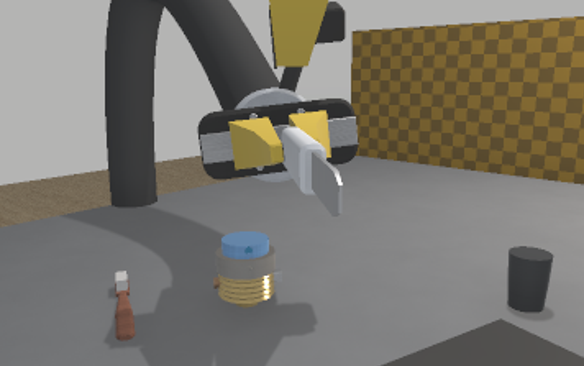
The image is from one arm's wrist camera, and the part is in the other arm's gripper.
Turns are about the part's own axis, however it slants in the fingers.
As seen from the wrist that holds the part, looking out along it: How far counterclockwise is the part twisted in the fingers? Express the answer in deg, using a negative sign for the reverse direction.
6
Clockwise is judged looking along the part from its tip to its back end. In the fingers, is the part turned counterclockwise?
No
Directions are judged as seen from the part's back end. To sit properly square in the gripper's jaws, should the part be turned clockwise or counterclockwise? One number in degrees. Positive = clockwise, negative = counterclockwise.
6
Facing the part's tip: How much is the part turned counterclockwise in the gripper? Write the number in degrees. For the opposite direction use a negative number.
-6
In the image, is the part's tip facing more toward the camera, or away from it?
Toward
